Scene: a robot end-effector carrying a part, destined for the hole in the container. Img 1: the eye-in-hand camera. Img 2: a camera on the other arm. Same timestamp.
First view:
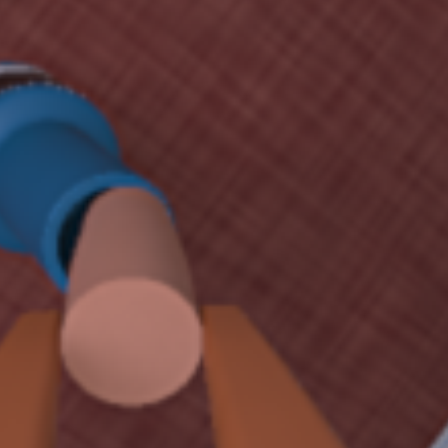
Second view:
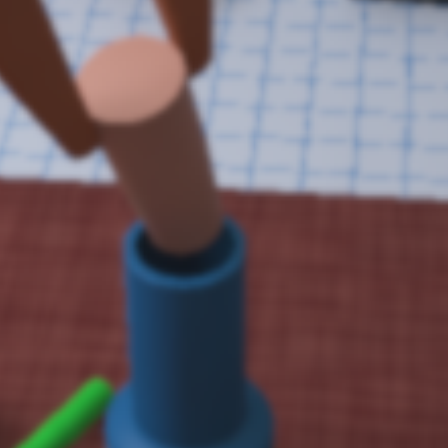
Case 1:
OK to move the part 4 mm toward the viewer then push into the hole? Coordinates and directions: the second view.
No. Tilt the part's tail end 12° to the right and 13° away from the viewer, pivoting on its tip. Then make that move, and push it straight in.
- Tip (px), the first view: (128, 227)
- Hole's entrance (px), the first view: (111, 241)
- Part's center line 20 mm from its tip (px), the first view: (129, 273)
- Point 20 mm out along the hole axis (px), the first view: (148, 277)
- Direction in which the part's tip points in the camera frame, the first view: [-0.02, -0.33, 0.94]
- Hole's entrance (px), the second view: (185, 244)
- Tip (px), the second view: (186, 221)
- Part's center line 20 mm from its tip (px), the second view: (162, 161)
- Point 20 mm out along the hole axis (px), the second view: (183, 164)
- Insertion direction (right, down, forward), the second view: [0.03, 0.79, 0.61]
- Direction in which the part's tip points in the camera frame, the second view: [0.23, 0.61, 0.76]
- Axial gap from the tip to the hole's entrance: 2 mm
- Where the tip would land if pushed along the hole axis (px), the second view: (186, 231)
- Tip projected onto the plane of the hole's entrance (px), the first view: (123, 223)
